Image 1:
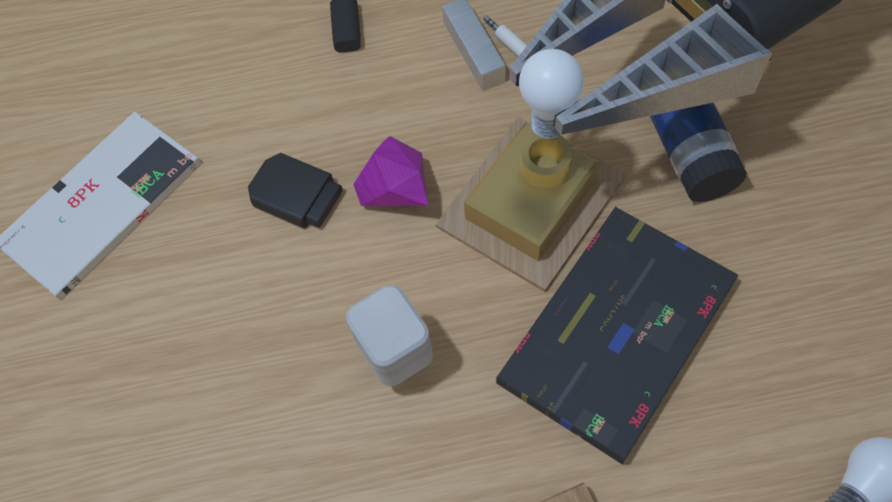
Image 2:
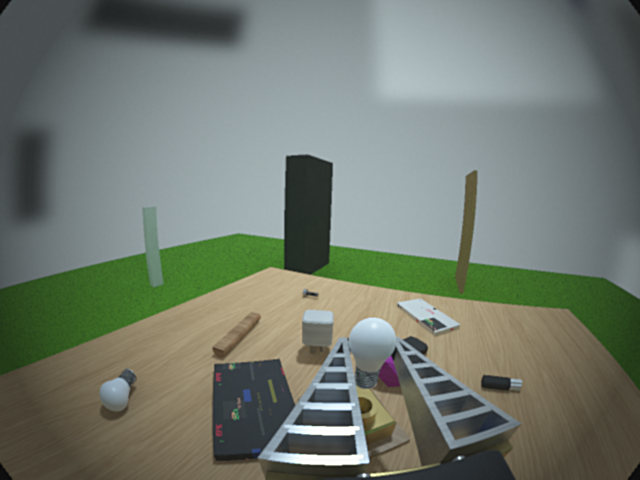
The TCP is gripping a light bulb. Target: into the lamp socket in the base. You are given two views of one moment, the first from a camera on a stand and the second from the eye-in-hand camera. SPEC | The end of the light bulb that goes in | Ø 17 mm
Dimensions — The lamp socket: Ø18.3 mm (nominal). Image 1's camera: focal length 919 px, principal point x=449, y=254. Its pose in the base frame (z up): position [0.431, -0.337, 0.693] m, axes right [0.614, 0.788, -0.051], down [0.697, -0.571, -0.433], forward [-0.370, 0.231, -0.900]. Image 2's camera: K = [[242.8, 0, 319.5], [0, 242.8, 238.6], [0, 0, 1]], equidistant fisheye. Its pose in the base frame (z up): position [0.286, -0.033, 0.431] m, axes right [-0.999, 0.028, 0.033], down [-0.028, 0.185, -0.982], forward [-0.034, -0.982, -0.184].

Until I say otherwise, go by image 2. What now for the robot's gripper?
It's lined up and straight, so push it straight in.
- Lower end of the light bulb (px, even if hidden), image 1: x=547, y=125
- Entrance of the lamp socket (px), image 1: x=546, y=152
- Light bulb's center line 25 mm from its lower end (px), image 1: x=550, y=95
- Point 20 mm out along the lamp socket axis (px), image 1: x=547, y=131
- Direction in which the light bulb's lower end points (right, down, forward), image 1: [0.05, 0.43, 0.90]
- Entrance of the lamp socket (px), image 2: x=360, y=405
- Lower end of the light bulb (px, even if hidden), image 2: x=365, y=381
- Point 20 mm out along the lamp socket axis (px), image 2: x=364, y=387
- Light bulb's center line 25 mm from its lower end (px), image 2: x=370, y=354
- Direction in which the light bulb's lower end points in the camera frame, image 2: [-0.03, 0.98, 0.18]
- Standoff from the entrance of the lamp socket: 26.0 mm
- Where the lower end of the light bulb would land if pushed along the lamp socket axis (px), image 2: x=360, y=404
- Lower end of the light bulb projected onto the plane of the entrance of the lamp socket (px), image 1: x=545, y=153
